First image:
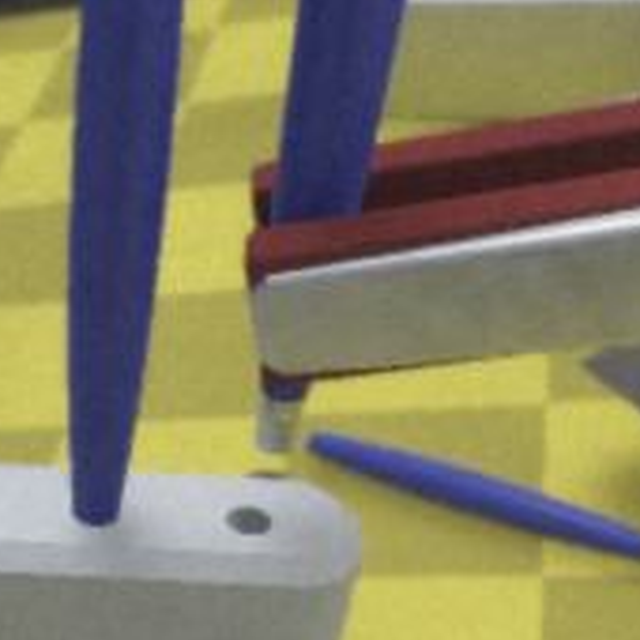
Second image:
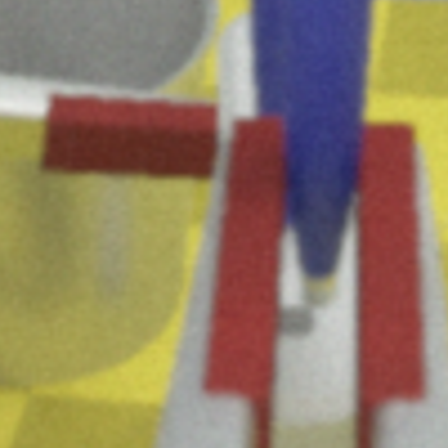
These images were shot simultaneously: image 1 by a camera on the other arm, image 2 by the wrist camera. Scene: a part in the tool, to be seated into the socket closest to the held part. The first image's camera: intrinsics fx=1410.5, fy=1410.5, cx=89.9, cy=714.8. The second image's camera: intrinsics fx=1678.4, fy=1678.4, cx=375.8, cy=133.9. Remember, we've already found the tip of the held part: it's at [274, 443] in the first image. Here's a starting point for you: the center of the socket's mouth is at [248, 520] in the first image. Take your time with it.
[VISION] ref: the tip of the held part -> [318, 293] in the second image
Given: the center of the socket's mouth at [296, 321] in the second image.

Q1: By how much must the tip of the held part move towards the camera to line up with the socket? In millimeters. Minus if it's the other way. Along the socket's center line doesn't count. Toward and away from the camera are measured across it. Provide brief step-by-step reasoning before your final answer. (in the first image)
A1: The first image: tip at [274, 443], socket at [248, 520]
The second image: tip at [318, 293], socket at [296, 321]
Let g be the gap along the axis, d the offset away from the first image's camera, and s the offset to the right in the first image
s ≈ 1.1 mm
In the first image it looks 7.2 mm out along the axis: 0.8 g + 0.61 d = 7.2
In the second image it looks 2.1 mm across the axis (right is positive): 1.0 d - 0.09 s = 2.1
Solving: g = 7.3 mm, d = 2.2 mm
Answer: 2.2
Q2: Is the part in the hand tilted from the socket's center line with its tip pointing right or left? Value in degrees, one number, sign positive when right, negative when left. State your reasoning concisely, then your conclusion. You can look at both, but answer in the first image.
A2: Tip at [274, 443]
30 mm back along its center line: [332, 109]
If it were straight, that would be at [334, 109]
The difference has a component of 2.0 px left
At about 13.43 px/mm, that's 2.0 / 13.43 = 0.1 mm
Its tail end leans asin(0.1 / 30) = 0° that way
Answer: 0
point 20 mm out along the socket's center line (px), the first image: [281, 328]
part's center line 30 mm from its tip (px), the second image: [324, 102]
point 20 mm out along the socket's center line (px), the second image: [298, 208]
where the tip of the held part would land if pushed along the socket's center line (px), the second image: [316, 332]
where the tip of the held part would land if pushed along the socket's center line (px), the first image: [263, 508]
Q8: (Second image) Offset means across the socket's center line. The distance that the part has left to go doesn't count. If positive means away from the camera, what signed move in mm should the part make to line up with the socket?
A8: +1.3 mm
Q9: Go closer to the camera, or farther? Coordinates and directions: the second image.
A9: Farther.
